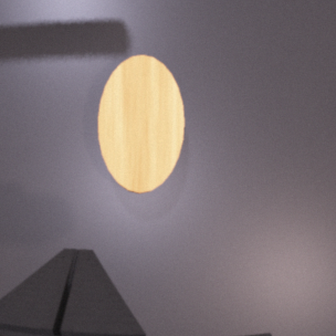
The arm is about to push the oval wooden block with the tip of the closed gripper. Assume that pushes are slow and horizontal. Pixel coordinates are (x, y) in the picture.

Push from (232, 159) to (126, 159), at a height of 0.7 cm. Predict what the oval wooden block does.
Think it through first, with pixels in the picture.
In the picture, it goes mostly left.
The center of mass is at (140, 124).
The push's line passes below the center of mass.
Pushing left, below the center of mass, turns it clockwise.
Answer: It slides, and turns clockwise by about 45° (seen from above).
